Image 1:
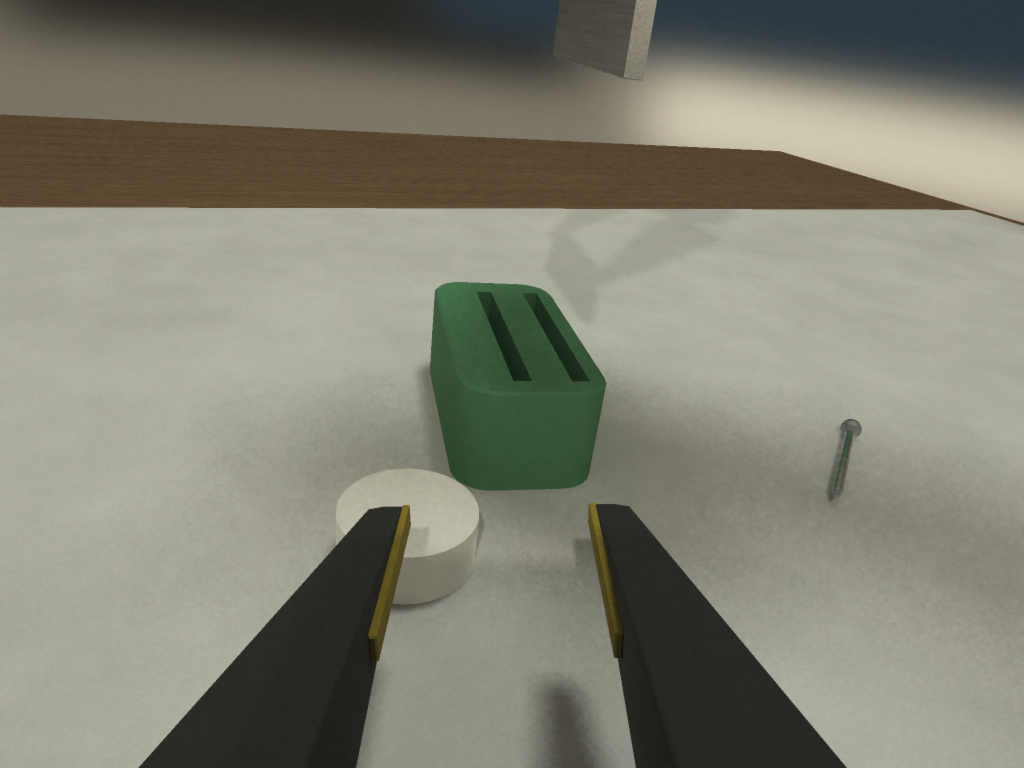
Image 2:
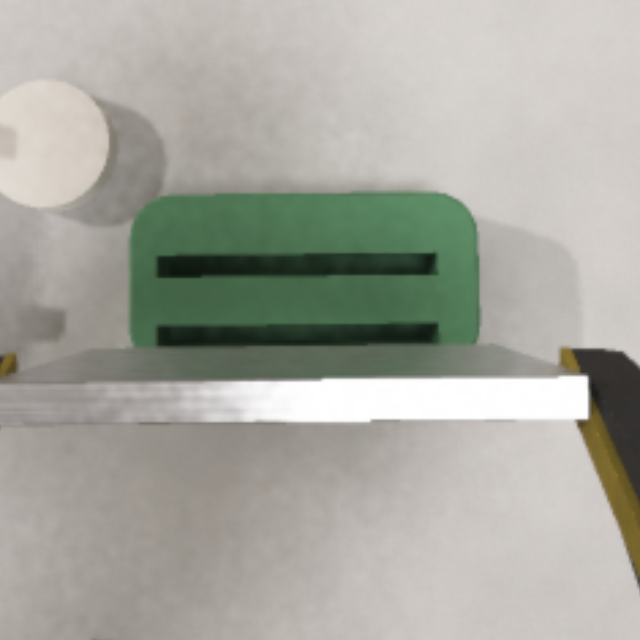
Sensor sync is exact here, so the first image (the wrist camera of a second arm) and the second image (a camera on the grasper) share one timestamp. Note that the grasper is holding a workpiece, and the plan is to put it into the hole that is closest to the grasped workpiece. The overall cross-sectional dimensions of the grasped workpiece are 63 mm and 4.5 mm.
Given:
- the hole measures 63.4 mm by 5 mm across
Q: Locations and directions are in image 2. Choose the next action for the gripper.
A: It's lined up and straight, so guide it straight in.
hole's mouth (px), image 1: (552, 331)
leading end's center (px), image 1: (591, 66)
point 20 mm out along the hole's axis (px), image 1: (561, 268)
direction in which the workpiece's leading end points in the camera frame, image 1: [-0.11, 0.88, 0.45]
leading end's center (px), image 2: (294, 360)
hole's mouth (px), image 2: (298, 335)
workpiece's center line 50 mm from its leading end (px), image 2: (288, 392)
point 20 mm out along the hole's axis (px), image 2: (297, 340)
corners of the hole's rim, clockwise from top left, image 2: (156, 325), (438, 322), (439, 345), (156, 348)
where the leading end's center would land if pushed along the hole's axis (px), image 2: (298, 335)
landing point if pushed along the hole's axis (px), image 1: (552, 331)
